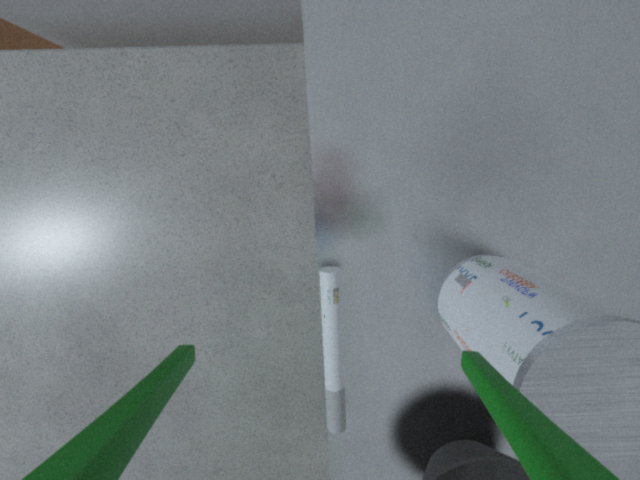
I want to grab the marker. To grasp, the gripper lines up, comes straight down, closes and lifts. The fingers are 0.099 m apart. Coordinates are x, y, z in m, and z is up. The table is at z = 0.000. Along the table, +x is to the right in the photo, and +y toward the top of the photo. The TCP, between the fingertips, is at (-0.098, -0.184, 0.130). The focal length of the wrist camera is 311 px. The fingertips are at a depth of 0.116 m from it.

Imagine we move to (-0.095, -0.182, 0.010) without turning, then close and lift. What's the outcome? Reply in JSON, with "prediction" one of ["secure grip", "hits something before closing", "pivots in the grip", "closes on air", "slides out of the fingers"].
{"prediction": "closes on air"}

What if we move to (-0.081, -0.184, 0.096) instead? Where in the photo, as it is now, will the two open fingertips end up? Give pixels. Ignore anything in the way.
(260, 313) and (468, 317)

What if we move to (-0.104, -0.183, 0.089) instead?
(216, 305) and (414, 308)

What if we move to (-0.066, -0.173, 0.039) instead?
(301, 258) and (454, 261)

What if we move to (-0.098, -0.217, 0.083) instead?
(236, 358) and (419, 362)

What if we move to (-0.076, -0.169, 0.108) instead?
(264, 293) and (496, 297)

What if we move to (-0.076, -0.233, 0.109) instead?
(267, 421) and (479, 427)

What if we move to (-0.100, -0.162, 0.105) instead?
(209, 274) and (436, 278)

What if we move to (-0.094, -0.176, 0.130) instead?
(203, 333) and (473, 339)
